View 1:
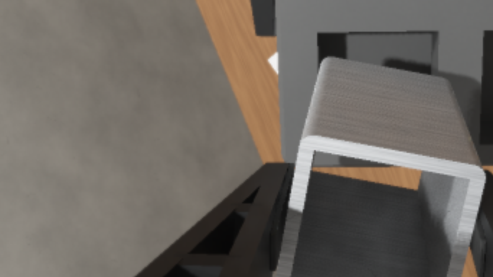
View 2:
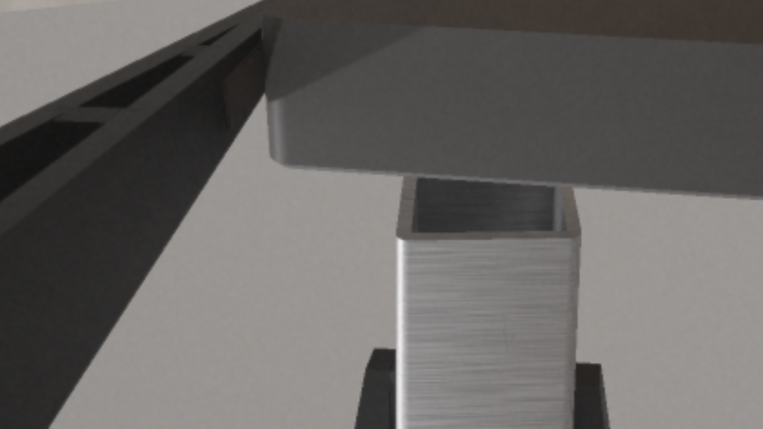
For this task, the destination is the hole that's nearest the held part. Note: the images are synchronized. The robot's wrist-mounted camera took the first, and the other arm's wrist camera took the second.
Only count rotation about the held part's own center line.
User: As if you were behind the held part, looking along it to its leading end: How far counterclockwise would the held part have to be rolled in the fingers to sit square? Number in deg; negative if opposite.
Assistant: +9.2
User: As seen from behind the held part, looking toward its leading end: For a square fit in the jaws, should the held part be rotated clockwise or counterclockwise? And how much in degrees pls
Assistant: counterclockwise, 9.2°
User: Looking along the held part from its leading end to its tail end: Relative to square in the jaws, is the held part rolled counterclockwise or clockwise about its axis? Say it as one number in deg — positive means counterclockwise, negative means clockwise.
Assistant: +9.2
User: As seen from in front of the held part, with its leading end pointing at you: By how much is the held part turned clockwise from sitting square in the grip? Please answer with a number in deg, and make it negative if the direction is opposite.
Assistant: -9.2
